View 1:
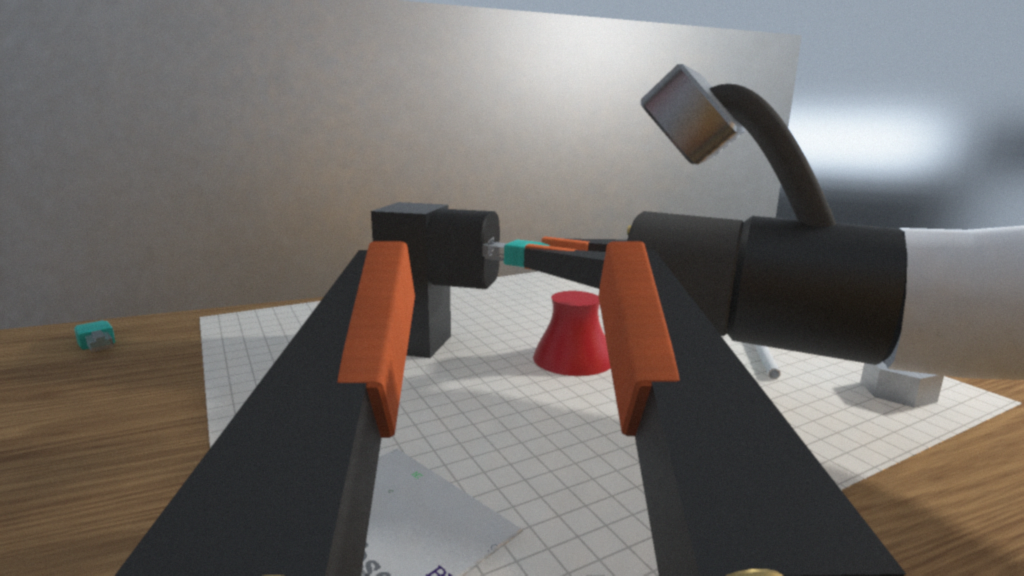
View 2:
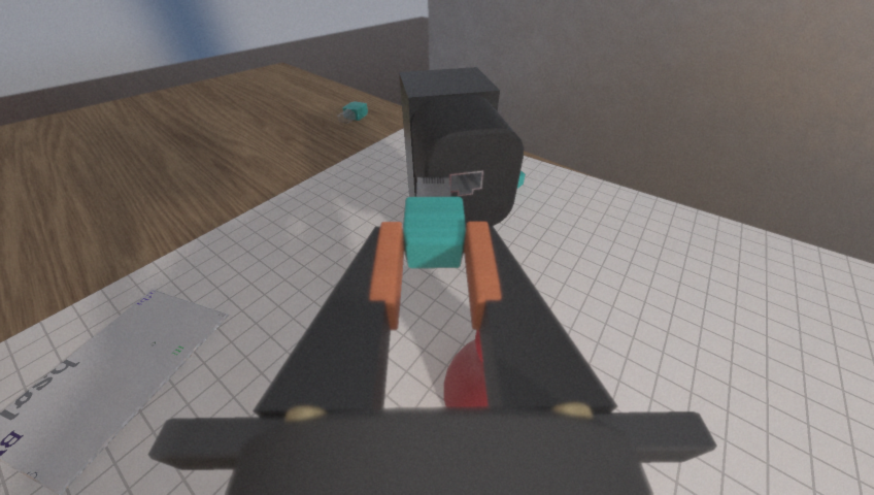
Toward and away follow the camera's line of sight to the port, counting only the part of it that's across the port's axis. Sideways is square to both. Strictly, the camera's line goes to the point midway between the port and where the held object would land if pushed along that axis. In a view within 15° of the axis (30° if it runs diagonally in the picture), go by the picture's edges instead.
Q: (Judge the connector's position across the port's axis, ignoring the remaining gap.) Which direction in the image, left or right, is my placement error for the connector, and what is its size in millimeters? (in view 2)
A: Left, 12 mm
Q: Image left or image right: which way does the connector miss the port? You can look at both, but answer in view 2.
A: Image left
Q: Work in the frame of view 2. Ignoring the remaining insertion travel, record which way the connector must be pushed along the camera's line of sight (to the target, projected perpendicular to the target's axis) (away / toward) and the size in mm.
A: Away, 5 mm
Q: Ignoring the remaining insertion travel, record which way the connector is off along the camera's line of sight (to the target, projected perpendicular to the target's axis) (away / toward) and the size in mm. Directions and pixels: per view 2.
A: Toward, 5 mm
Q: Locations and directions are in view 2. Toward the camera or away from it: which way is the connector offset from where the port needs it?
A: Toward
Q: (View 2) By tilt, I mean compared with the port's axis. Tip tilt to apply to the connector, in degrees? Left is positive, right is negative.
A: +10°
